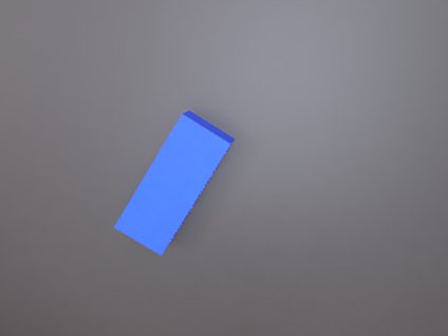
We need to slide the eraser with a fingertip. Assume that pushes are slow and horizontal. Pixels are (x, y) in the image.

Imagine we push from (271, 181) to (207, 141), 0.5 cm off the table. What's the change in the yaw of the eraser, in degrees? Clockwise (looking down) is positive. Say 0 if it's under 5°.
-22
